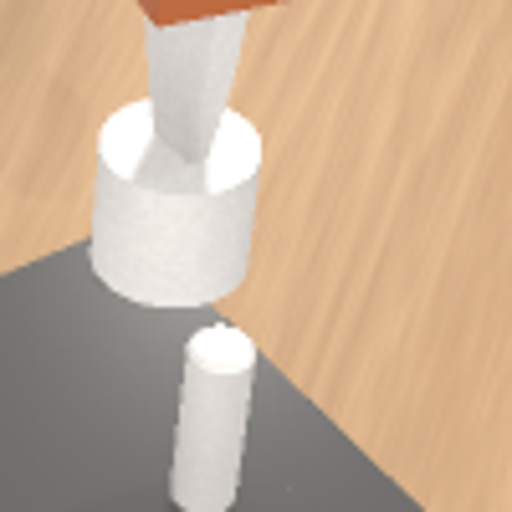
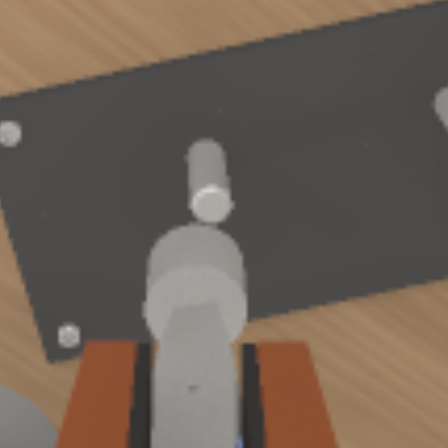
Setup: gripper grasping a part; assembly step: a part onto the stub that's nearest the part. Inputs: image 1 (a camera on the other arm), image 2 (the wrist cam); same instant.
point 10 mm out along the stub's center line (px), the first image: [233, 266]
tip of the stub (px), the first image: [222, 345]
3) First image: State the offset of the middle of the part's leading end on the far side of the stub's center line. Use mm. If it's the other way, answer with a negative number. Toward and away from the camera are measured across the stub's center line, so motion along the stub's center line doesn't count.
0.0
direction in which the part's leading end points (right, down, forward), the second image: [0.00, -0.31, 0.95]
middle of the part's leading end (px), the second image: [196, 266]
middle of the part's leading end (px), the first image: [168, 259]
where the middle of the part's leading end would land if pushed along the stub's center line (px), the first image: [159, 337]
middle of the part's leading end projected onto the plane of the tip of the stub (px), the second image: [193, 236]
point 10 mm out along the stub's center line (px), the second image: [215, 236]
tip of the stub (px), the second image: [211, 207]
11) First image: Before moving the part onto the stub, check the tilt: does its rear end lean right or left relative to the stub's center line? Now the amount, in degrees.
0°
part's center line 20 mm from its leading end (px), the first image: [186, 81]
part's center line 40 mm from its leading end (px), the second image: [195, 428]
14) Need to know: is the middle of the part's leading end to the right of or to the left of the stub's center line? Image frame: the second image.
left
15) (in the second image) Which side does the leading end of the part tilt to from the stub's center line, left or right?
right
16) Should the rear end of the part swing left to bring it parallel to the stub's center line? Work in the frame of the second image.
no
